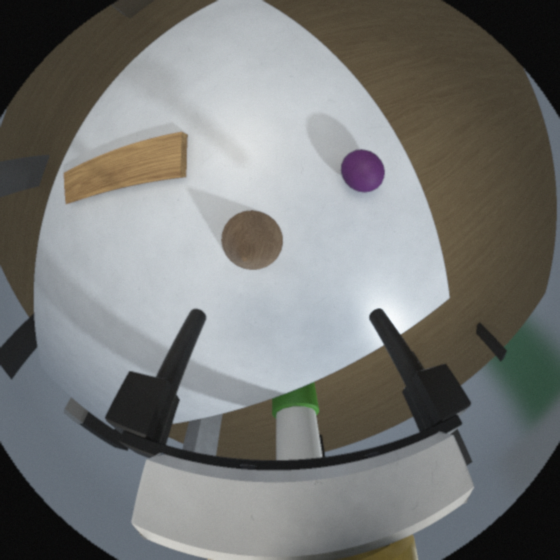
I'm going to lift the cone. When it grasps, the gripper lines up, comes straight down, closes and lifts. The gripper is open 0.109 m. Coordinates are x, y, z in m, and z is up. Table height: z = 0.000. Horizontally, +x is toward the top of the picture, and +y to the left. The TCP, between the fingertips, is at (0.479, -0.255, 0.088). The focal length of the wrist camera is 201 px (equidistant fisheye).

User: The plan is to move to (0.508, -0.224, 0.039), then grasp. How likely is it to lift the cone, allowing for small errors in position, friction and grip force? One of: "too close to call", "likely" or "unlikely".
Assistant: too close to call

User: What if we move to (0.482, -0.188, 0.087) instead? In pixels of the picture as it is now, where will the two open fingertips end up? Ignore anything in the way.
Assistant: (129, 307) and (268, 313)

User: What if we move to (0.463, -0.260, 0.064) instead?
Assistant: (223, 313) and (357, 313)

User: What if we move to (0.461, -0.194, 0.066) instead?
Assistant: (155, 313) and (278, 318)

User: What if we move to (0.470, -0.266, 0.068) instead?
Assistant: (230, 308) and (368, 307)

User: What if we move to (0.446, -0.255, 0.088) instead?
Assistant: (216, 350) and (357, 348)

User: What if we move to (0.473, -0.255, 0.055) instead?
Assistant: (219, 296) and (351, 296)

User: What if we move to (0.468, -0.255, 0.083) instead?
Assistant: (211, 323) and (361, 322)

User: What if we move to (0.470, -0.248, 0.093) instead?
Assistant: (198, 329) and (358, 329)
